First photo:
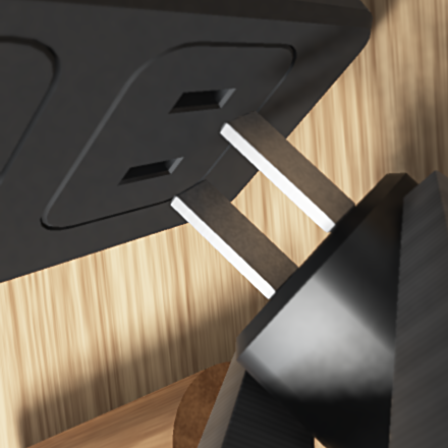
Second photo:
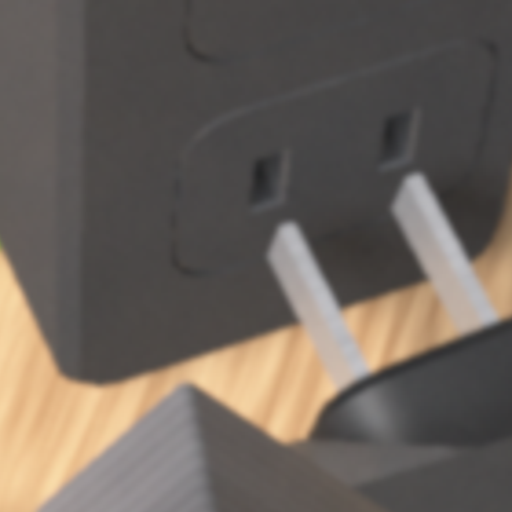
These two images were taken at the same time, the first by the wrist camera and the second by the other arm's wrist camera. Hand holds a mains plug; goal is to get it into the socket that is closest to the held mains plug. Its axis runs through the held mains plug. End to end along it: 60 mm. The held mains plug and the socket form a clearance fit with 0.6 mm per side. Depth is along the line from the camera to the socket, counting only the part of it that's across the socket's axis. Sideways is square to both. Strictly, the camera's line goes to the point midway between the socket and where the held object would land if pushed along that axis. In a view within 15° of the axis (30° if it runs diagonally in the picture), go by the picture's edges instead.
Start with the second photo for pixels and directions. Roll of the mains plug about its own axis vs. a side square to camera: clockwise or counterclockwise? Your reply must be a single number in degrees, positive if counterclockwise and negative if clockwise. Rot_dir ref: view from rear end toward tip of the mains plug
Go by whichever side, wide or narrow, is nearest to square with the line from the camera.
-19.9

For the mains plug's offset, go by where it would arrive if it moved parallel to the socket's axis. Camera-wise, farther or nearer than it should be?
Farther

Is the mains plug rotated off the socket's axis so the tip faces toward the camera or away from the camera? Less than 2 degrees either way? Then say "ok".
Toward

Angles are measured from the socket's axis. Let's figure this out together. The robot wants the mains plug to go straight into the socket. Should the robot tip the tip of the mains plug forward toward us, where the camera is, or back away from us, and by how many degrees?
Back away from us, 12.5 degrees.
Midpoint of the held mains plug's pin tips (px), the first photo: [210, 155]
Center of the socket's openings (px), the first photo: [176, 137]
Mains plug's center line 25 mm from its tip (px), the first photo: [361, 297]
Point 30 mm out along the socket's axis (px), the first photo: [328, 350]
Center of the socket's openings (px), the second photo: [334, 160]
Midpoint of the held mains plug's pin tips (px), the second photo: [342, 212]
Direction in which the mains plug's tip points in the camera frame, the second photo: [-0.39, -0.84, 0.38]
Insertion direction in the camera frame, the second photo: [-0.34, -0.75, 0.57]
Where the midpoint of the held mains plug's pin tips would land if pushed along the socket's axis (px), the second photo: [327, 185]
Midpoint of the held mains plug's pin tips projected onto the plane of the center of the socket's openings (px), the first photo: [196, 136]

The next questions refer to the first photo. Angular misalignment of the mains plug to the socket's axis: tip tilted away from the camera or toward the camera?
Toward

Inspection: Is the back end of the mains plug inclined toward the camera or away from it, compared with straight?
The back end is inclined 7.3° away from the camera.
